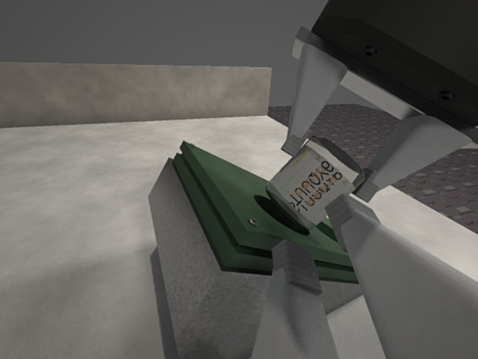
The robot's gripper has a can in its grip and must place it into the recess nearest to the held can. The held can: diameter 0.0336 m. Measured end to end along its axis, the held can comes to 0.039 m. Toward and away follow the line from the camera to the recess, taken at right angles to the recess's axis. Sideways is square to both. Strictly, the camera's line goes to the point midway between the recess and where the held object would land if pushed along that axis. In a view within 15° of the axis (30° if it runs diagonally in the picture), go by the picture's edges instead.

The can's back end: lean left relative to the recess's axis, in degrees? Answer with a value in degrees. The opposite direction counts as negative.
-10
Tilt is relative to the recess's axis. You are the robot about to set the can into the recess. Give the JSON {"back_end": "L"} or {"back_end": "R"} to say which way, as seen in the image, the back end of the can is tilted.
{"back_end": "R"}
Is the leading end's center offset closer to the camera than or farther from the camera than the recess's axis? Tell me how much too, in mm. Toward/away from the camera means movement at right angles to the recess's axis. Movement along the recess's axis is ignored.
Can't tell exactly from this view: probably between 8 mm closer and 3 mm farther. A closer look or another angle would help.
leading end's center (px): [285, 208]
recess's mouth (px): [281, 213]
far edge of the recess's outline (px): [285, 208]
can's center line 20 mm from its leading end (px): [312, 182]
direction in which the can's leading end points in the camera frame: [-0.66, 0.72, 0.20]
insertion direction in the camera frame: [-0.52, 0.83, 0.20]
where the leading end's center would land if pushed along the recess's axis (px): [281, 214]
